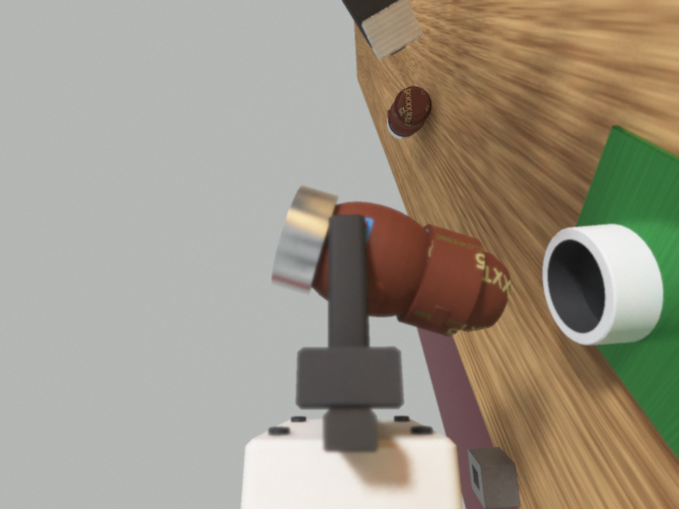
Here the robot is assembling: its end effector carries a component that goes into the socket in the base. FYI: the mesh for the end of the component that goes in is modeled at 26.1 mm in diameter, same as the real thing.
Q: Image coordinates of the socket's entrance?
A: [572, 285]
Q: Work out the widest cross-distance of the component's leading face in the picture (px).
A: 65
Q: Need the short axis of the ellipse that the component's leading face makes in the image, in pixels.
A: 30
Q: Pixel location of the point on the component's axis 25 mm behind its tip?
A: [417, 274]
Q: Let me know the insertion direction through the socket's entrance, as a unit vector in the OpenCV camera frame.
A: [1.00, -0.09, -0.03]
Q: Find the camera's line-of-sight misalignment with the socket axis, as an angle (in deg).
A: 60
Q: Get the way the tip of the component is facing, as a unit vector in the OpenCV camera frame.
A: [0.96, 0.29, 0.02]
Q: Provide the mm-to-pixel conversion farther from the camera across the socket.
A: 1.9
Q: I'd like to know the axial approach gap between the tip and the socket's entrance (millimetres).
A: 23.2
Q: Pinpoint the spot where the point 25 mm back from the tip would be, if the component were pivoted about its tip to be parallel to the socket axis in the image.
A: [413, 303]
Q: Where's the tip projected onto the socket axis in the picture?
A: [496, 292]
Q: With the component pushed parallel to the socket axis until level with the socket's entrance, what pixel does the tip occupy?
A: [565, 290]
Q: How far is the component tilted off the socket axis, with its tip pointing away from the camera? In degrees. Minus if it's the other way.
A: +6
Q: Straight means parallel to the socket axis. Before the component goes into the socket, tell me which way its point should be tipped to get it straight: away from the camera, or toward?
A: Toward
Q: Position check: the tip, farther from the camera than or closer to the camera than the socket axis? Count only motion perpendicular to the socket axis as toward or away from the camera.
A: Farther
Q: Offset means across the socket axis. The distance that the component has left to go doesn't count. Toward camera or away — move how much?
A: 4.1 mm toward the camera.
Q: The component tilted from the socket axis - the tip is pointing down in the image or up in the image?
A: Down
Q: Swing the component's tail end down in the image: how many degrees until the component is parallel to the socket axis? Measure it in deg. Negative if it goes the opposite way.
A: +21
